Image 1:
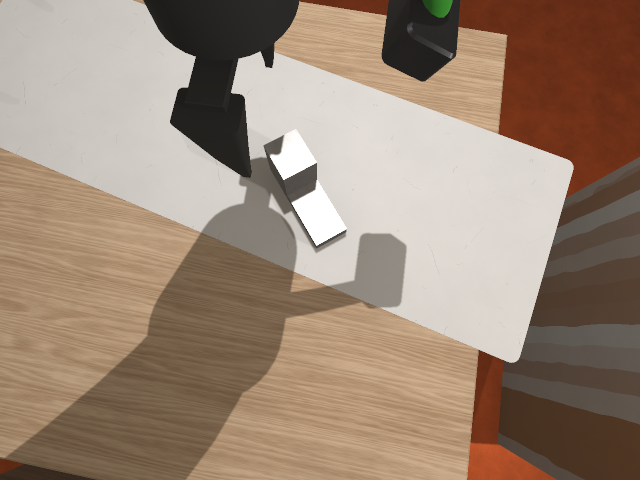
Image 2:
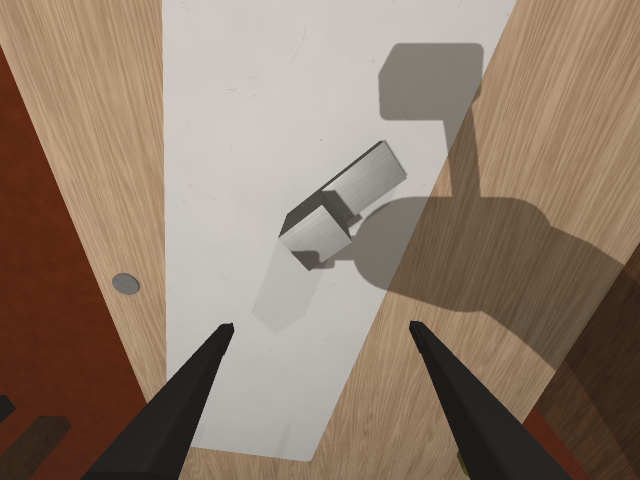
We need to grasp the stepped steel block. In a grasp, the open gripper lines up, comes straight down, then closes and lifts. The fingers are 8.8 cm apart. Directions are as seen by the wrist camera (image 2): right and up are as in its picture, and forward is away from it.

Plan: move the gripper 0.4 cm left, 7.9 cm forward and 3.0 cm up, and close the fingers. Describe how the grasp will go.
It slips out as the fingers close.

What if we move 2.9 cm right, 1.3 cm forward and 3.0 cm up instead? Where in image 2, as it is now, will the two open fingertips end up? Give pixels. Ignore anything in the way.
(294, 263) and (452, 261)

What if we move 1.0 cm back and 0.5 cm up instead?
(226, 324) and (417, 322)
